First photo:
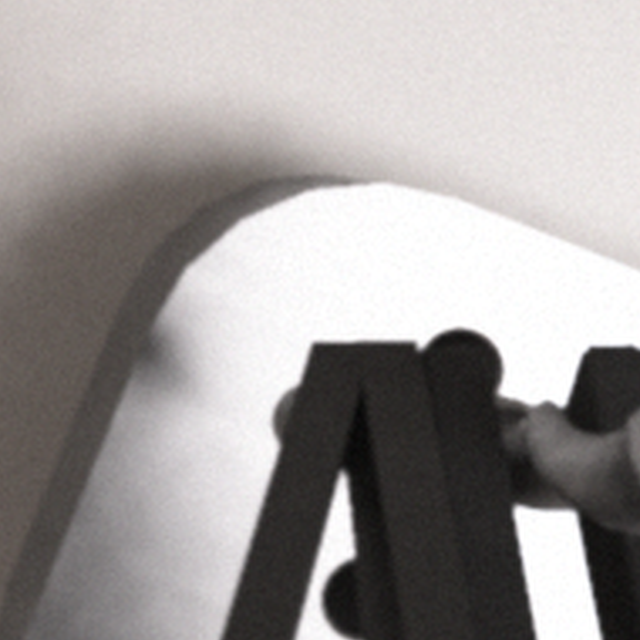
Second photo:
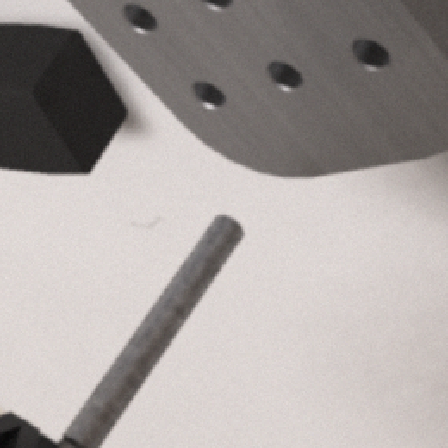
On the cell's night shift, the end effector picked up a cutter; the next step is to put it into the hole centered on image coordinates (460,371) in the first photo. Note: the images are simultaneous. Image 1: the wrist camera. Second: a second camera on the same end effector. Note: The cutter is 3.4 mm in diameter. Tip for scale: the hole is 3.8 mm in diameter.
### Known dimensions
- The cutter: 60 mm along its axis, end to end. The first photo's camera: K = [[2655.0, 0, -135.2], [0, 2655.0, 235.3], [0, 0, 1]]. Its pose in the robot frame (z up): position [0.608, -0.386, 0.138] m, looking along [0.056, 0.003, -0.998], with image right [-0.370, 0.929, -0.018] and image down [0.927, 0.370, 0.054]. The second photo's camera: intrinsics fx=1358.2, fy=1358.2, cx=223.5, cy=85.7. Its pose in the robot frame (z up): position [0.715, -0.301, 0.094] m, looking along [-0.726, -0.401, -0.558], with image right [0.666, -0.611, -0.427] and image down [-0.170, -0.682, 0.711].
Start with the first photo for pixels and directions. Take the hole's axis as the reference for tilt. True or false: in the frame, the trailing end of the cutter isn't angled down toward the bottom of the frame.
True

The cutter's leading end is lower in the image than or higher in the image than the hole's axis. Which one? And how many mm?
lower, 0.9 mm

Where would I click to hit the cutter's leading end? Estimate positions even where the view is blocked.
(310, 422)

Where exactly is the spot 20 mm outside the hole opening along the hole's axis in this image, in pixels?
(568, 426)

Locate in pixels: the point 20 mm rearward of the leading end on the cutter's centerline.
(443, 441)

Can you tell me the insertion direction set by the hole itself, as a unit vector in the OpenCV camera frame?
[0.02, -0.05, 1.00]

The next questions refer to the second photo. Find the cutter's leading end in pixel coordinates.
(231, 223)

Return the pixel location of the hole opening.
(208, 95)

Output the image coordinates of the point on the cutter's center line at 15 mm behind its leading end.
(149, 343)

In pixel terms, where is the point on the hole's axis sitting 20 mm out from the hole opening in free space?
(118, 244)

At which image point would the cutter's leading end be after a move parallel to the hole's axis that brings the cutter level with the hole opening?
(278, 138)

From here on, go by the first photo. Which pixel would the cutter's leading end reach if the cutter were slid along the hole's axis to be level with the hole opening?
(272, 390)

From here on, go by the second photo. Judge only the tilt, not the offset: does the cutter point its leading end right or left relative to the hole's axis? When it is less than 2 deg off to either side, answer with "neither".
right

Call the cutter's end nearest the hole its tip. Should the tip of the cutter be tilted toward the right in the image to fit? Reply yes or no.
no
